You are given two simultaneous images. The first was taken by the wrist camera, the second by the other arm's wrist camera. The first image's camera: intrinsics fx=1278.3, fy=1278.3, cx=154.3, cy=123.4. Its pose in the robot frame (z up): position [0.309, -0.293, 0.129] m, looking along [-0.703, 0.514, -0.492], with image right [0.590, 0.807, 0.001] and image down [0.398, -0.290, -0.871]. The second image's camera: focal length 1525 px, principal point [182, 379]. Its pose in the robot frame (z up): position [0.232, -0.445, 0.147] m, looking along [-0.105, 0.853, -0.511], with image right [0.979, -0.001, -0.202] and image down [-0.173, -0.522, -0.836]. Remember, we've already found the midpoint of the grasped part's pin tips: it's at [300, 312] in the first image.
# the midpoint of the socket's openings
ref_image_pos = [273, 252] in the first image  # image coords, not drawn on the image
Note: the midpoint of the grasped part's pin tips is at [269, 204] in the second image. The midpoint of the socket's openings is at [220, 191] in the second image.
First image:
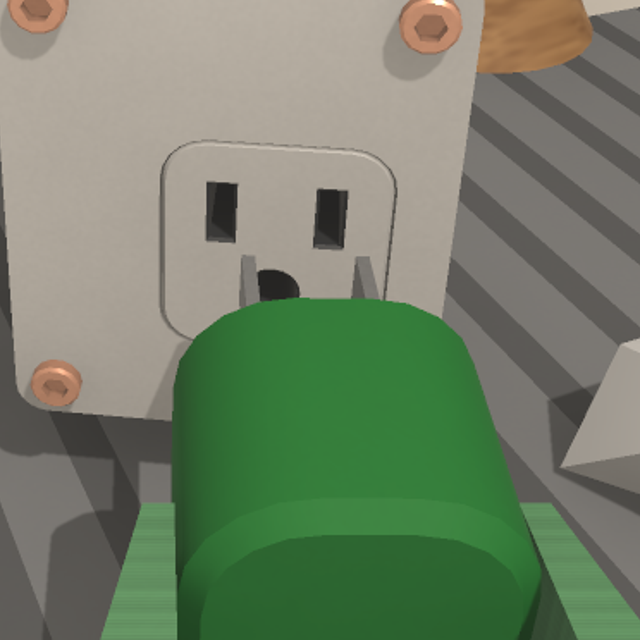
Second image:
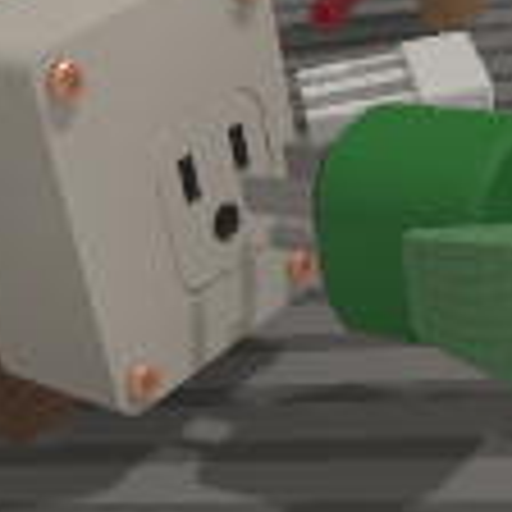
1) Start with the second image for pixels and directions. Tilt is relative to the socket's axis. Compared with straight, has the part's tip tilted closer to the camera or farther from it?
Closer to the camera.

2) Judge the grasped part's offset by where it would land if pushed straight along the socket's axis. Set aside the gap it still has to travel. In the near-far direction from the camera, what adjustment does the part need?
Move it nearer the camera.

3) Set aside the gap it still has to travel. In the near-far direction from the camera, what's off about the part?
It's too far from the camera.

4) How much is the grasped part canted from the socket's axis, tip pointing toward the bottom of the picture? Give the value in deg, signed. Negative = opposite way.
3.2
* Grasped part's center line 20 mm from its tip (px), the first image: [319, 437]
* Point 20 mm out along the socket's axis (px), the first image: [266, 361]
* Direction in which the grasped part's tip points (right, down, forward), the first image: [0.00, -0.50, 0.86]
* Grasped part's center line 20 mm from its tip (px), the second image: [372, 218]
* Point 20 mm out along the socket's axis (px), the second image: [311, 209]
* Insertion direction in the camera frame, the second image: [-0.72, -0.23, 0.66]
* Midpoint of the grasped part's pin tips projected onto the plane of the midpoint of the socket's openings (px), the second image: [236, 197]
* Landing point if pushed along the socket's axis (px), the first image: [301, 273]
